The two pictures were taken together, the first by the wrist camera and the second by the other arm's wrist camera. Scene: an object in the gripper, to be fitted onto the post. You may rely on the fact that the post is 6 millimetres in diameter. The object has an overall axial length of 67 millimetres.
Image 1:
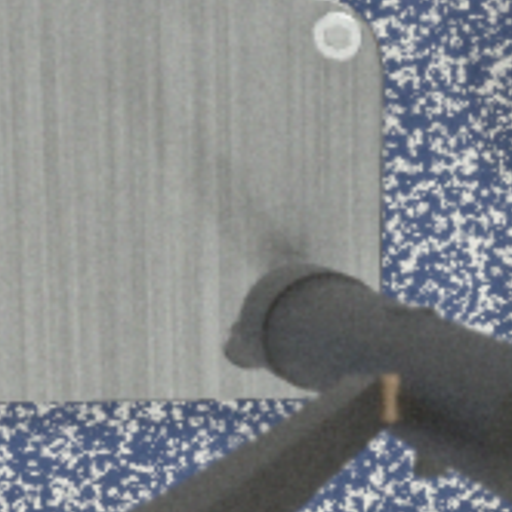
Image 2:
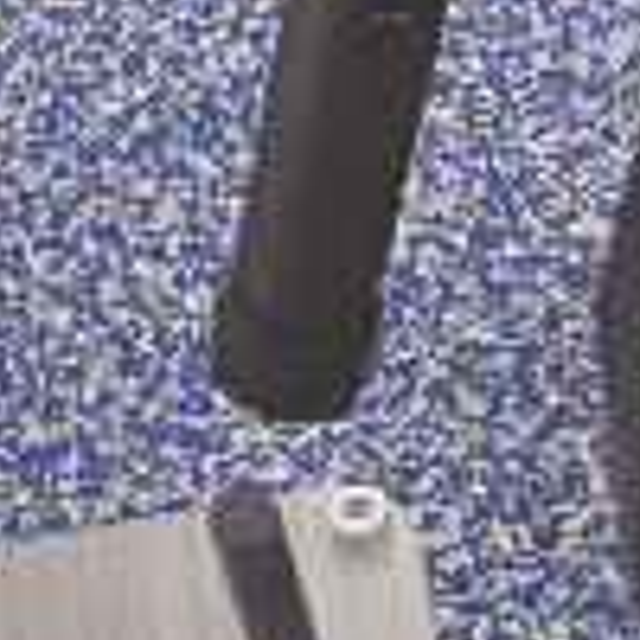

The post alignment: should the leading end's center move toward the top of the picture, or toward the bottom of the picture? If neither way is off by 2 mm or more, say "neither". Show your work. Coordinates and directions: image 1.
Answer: Leading end at [301, 320], post at [251, 345]
Gap along the axis ≈ 10.2 mm
Pushed straight on, it lands at [308, 301]
Its miss has a component of 40.2 px toward the top of the picture
Scale that way ≈ 8.59 px/mm
Offset = 40.2 / 8.59 = 4.7 mm
=> Down
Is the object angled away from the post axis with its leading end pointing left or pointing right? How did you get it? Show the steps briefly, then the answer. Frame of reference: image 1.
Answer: Leading end at [301, 320]
50 mm back along its center line: [474, 401]
If it were straight, that would be at [251, 454]
The difference has a component of 223.8 px right
At about 13.07 px/mm, that's 223.8 / 13.07 = 17.1 mm
Its rear end leans asin(17.1 / 50) = 20° that way, so its leading end points left
=> Left
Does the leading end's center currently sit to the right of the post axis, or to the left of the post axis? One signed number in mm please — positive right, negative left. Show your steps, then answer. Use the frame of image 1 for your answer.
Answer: Leading end at [301, 320], post at [251, 345]
Gap along the axis ≈ 10.2 mm
Pushed straight on, it lands at [308, 301]
Its miss has a component of 61.6 px right
Scale that way ≈ 9.69 px/mm
Offset = 61.6 / 9.69 = 6.4 mm
=> 6.4
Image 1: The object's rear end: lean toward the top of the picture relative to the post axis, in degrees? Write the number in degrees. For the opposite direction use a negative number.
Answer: 2
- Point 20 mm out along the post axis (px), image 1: [229, 390]
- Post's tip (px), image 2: [242, 514]
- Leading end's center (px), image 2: [286, 371]
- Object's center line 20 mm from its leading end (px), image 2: [328, 177]
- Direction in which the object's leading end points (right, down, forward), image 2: [-0.30, 0.64, 0.70]
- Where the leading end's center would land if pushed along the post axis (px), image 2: [308, 453]
